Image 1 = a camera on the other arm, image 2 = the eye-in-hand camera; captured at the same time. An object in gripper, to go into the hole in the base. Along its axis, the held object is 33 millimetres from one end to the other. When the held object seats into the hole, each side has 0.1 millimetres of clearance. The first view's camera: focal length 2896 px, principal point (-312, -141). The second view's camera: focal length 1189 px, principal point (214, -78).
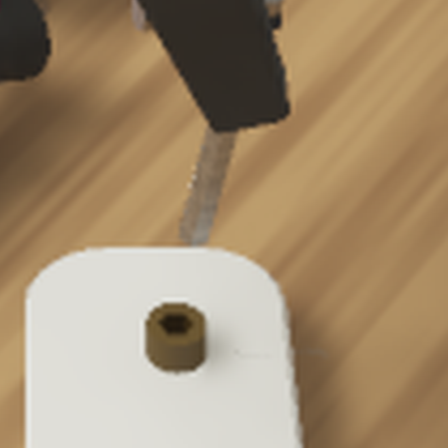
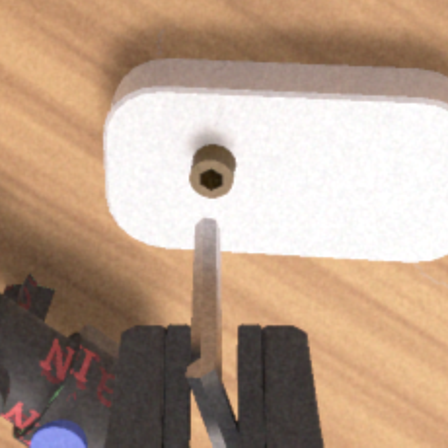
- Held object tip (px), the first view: (193, 236)
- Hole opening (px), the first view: (176, 323)
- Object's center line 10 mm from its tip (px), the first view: (213, 163)
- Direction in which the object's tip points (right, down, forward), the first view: [-0.06, 0.74, 0.67]
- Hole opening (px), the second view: (211, 179)
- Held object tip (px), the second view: (207, 227)
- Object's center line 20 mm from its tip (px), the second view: (206, 318)
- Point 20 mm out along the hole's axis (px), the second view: (192, 279)
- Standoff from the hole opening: 12.1 mm
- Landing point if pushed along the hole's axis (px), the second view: (217, 170)
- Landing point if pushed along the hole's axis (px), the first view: (191, 330)
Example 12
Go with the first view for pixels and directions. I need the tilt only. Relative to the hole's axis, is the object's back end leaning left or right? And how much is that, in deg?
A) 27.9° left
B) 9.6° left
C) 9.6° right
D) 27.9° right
C
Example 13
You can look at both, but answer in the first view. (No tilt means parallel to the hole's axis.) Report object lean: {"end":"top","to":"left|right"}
{"end":"top","to":"right"}
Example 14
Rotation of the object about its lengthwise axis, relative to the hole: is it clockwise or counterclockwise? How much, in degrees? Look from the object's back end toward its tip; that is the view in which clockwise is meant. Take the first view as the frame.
18.3° counterclockwise
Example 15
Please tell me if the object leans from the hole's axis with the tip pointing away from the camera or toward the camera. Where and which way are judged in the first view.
Away
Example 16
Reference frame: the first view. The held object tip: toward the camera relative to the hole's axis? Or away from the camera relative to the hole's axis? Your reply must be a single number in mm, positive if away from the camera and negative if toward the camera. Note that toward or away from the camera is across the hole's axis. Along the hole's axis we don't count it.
-0.8
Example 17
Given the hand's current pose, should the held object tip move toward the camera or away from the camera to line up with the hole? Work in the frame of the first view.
Away
